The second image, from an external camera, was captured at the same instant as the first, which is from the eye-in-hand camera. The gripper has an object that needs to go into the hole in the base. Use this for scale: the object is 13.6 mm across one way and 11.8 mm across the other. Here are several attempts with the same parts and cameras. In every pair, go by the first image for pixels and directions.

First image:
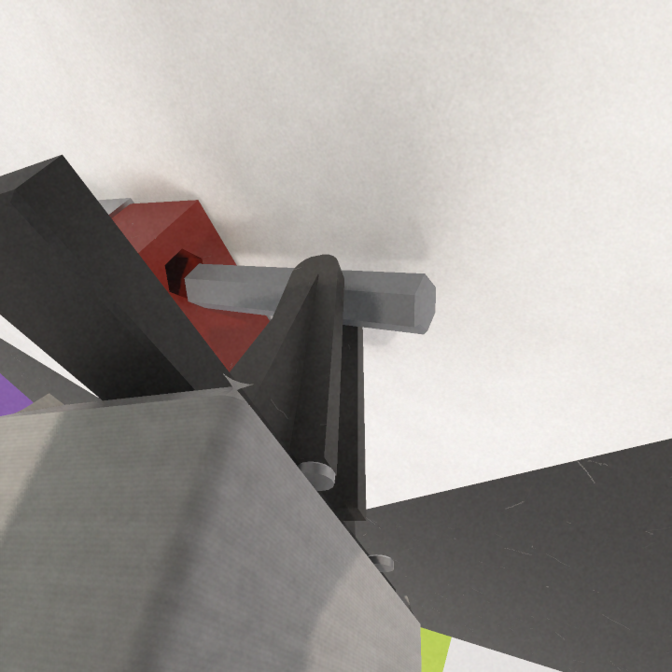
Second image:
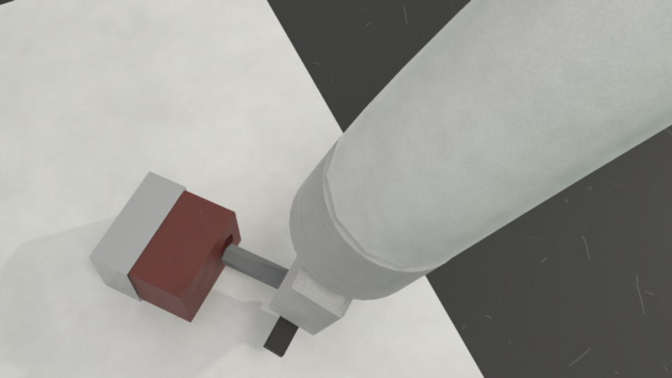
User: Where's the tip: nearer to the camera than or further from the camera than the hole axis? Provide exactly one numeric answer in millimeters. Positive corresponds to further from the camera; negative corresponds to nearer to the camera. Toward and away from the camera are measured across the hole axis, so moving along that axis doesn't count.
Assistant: 3.7
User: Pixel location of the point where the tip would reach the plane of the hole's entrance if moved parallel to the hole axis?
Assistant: (195, 285)

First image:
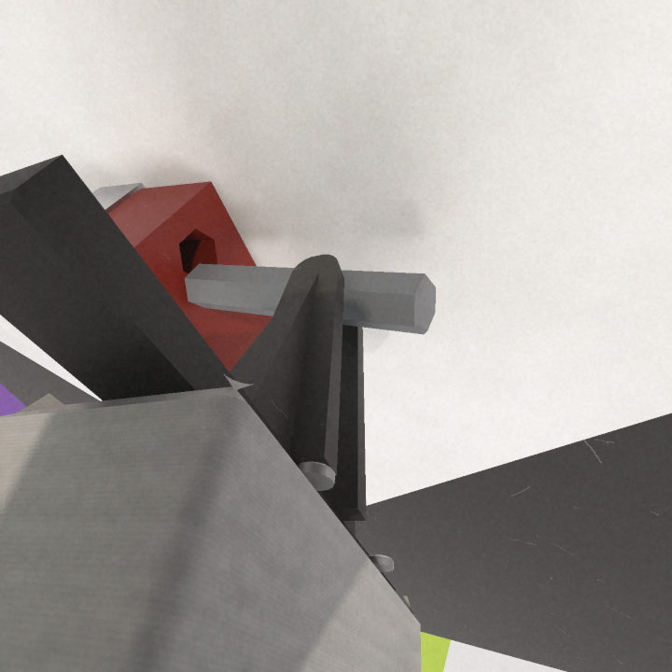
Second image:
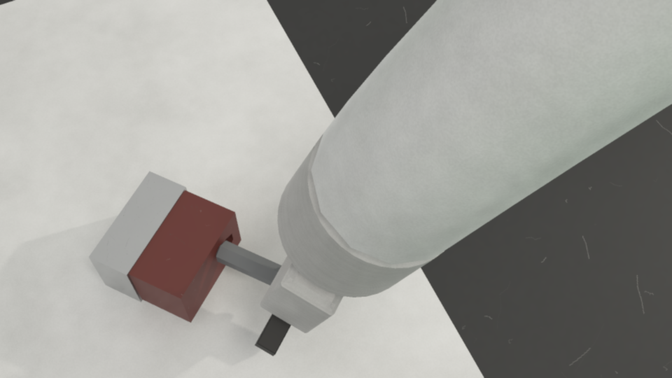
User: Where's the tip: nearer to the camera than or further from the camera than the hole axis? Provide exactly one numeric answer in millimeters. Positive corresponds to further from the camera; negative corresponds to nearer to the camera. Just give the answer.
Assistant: 0.1
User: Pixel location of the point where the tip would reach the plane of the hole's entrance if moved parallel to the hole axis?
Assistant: (199, 285)

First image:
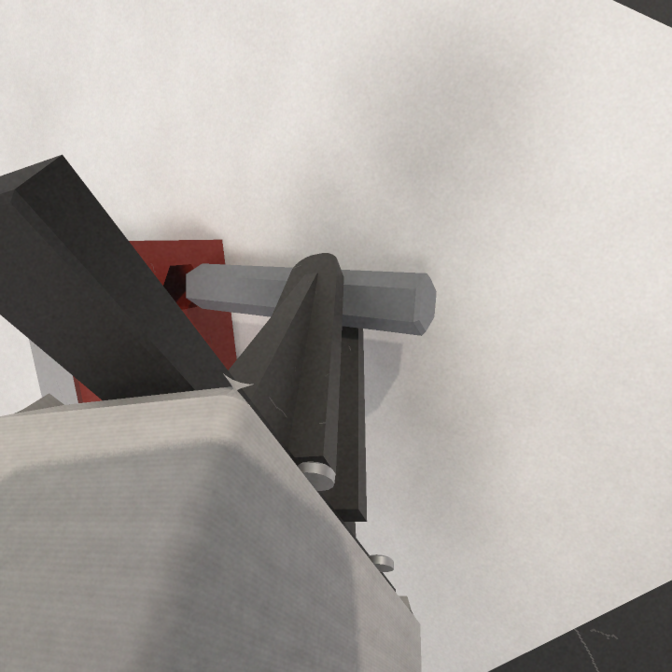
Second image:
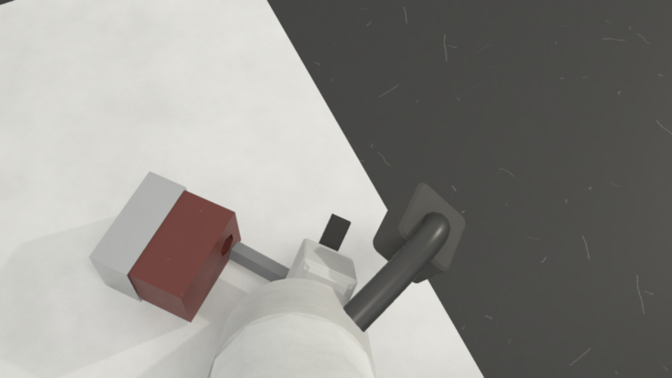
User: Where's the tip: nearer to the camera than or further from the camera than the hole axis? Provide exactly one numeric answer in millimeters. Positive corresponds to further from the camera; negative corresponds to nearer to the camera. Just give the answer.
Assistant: 2.6
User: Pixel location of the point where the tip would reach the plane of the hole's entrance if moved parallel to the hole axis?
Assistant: (190, 286)
